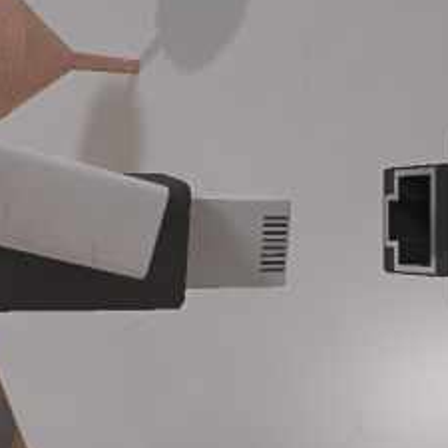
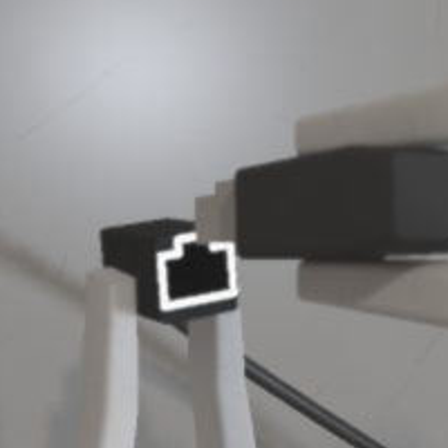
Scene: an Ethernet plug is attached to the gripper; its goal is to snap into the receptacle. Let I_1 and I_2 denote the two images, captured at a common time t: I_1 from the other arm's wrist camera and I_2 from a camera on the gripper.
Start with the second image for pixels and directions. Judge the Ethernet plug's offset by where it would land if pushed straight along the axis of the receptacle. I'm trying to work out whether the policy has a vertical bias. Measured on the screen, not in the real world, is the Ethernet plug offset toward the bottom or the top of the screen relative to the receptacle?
Top
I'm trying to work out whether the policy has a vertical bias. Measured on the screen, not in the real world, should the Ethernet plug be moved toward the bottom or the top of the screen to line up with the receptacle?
Bottom
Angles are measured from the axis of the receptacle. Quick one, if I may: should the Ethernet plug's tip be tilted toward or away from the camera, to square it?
Toward
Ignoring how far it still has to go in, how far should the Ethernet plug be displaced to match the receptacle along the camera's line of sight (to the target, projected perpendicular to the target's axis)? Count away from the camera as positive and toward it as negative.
+5.4 mm
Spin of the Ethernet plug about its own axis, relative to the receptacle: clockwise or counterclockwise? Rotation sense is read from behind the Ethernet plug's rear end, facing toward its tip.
clockwise
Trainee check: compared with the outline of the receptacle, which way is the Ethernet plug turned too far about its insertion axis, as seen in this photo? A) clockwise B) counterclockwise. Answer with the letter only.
A
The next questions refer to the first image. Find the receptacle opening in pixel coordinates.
(414, 220)
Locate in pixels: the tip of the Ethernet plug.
(279, 239)
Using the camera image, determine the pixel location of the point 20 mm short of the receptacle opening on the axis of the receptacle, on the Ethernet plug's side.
(291, 220)
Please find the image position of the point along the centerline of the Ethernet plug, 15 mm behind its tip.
(175, 239)
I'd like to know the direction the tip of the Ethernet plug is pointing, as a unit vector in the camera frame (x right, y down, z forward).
[0.99, 0.01, 0.13]
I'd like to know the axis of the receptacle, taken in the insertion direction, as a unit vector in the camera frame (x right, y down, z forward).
[0.97, 0.00, 0.24]
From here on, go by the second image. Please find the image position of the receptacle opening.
(198, 275)
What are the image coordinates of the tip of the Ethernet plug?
(229, 221)
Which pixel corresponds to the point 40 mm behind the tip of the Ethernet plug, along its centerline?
(403, 200)
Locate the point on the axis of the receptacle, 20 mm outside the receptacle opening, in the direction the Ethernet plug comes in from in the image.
(264, 290)
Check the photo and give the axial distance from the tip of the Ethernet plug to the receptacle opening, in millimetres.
15.7 mm
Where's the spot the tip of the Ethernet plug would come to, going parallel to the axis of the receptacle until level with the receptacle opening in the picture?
(178, 215)
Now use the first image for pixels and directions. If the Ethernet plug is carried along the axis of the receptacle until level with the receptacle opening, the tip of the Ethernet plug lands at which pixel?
(370, 238)
